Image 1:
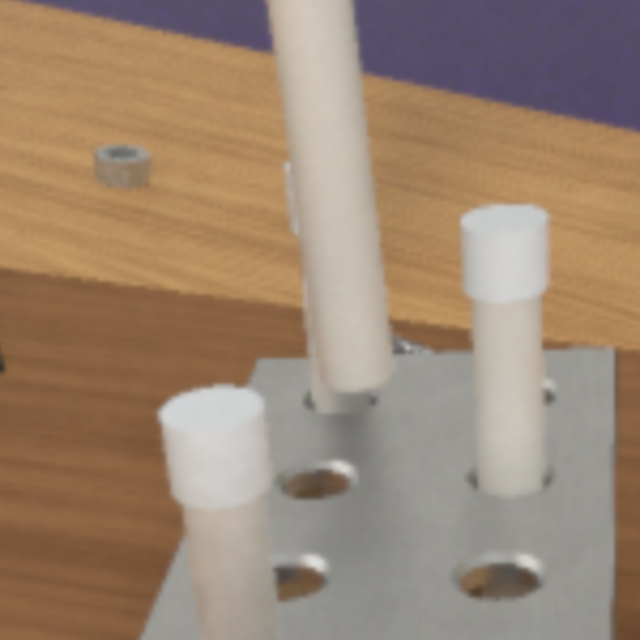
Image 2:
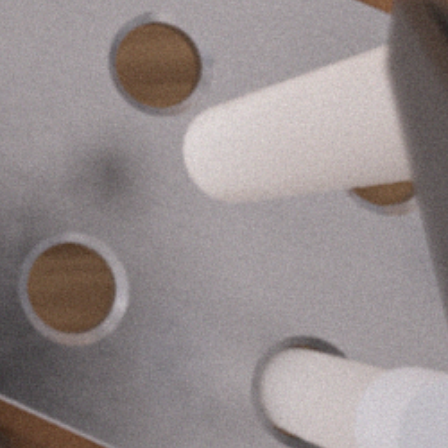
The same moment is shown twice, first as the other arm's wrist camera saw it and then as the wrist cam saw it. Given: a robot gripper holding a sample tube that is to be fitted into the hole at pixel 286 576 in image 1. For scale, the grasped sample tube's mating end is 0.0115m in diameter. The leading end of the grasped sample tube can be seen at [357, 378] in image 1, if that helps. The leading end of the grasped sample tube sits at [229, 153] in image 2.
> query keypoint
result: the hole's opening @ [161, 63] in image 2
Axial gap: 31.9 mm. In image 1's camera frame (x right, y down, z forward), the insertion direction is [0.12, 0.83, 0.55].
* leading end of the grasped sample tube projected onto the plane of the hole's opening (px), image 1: [371, 560]
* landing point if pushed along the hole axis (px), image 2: [161, 164]
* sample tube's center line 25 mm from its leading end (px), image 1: [337, 218]
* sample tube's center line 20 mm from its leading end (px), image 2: [294, 138]
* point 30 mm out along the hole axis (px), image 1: [267, 406]

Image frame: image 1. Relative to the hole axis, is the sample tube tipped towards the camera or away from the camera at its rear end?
away

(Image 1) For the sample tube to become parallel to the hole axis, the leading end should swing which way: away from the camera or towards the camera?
away
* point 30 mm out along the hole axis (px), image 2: [223, 35]

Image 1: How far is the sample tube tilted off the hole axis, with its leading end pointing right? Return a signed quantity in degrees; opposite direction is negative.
2.5

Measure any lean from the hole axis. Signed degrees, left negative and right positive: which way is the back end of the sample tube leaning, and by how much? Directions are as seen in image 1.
-2.5°

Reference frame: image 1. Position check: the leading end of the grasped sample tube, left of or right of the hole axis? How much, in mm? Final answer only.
right, 14 mm
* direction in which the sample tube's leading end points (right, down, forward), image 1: [0.16, 0.84, 0.52]

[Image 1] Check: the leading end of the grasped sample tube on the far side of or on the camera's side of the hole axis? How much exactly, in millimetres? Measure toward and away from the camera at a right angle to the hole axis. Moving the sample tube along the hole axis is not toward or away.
far side, 3 mm

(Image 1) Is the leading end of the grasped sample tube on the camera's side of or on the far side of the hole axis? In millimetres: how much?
far side, 3 mm

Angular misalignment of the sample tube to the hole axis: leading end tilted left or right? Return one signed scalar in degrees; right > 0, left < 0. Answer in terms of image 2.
-2.4

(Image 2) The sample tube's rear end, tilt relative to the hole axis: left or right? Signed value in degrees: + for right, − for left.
2.4
